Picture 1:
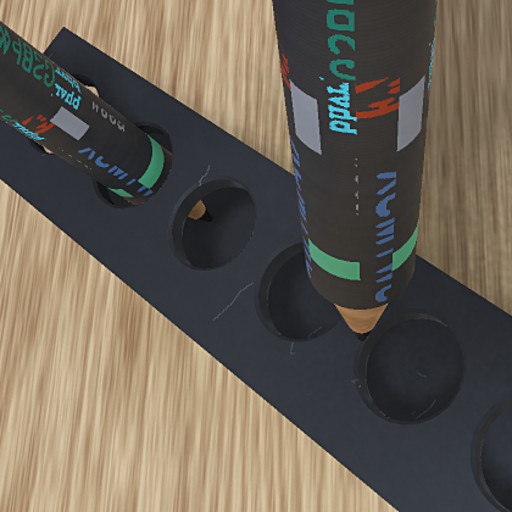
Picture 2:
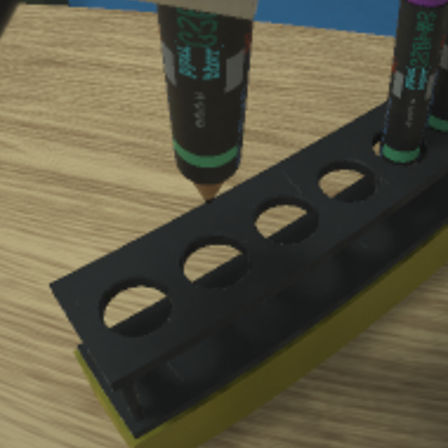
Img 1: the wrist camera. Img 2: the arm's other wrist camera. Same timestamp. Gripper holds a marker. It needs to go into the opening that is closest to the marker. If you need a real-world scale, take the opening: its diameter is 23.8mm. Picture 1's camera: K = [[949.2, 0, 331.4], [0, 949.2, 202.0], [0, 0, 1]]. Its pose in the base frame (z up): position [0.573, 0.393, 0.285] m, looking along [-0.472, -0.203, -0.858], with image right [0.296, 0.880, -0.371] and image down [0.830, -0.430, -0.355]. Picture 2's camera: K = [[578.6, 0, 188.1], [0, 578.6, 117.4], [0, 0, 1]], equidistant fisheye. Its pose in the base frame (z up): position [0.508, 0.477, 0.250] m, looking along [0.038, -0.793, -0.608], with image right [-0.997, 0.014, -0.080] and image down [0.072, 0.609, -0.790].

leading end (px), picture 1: (361, 336)
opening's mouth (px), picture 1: (408, 365)
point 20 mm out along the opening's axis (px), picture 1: (378, 344)
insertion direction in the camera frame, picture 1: [0.37, 0.36, 0.86]
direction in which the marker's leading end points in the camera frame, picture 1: [0.04, 0.52, 0.86]
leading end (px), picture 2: (208, 201)
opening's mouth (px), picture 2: (215, 260)
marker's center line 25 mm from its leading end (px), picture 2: (208, 165)
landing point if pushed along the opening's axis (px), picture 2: (213, 260)
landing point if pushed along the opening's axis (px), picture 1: (409, 368)
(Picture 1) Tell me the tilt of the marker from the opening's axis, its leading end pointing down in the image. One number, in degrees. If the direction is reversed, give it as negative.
9
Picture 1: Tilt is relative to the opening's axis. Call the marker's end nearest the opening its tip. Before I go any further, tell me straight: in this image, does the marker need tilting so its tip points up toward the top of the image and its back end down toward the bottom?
Yes
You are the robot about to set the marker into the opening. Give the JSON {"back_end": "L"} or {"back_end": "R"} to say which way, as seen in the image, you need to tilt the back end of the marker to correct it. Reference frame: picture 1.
{"back_end": "L"}
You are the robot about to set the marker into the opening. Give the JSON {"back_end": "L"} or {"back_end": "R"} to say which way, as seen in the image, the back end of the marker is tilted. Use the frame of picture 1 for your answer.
{"back_end": "R"}
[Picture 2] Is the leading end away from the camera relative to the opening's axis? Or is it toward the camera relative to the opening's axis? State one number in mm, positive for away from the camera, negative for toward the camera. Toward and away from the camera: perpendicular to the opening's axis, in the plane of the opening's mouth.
0.1
